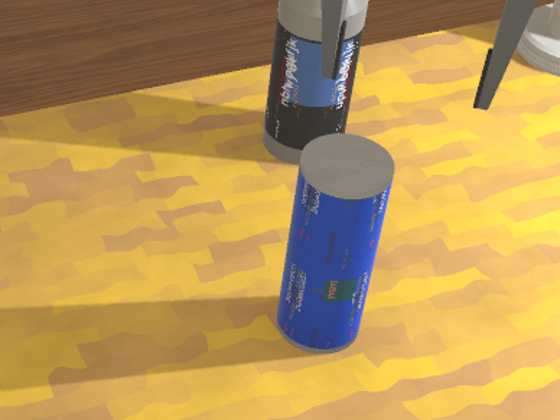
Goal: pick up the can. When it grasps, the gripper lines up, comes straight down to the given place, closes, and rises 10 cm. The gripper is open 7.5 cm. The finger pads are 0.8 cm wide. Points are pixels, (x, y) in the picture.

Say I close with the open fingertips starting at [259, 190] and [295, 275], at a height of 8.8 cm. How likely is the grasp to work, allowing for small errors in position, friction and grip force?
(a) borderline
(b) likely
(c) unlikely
c
